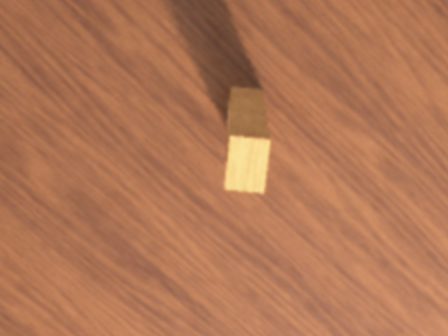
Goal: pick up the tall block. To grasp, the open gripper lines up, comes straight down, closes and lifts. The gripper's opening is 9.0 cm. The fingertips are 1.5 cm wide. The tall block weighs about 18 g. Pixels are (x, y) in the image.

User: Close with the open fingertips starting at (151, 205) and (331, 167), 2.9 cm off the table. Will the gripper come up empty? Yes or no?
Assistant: Yes
